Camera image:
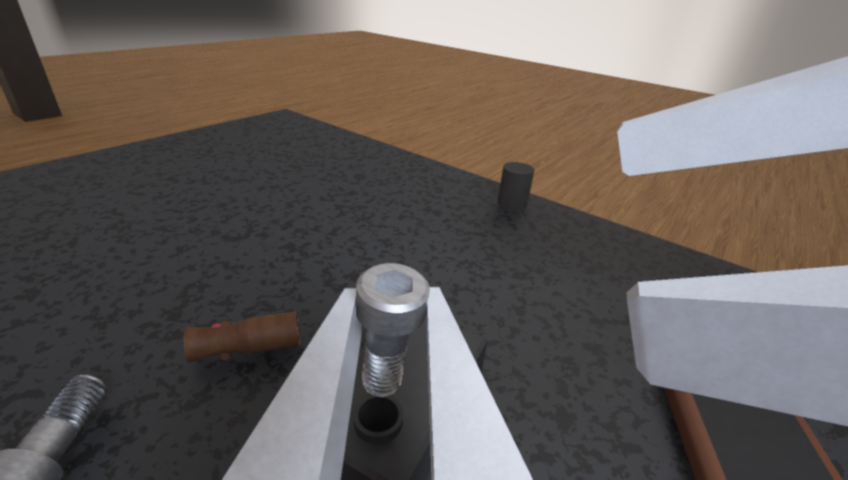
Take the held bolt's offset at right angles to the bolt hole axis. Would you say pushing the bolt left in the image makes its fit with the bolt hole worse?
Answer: No
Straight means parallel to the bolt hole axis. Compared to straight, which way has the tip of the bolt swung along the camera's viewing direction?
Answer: Away from the camera
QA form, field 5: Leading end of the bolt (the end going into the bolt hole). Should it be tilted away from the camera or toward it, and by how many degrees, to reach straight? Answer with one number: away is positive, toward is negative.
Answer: -2°
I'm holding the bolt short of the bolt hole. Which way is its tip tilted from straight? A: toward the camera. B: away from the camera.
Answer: B
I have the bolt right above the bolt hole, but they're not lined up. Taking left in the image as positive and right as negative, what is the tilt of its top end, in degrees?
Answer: -4°
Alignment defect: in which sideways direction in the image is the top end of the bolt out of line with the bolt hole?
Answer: Right
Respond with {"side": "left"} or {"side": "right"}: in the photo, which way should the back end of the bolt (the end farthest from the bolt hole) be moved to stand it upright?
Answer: {"side": "left"}
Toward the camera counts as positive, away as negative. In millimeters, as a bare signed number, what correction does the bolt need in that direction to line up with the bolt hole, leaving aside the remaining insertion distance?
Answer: 5.6
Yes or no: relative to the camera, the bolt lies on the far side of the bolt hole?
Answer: Yes
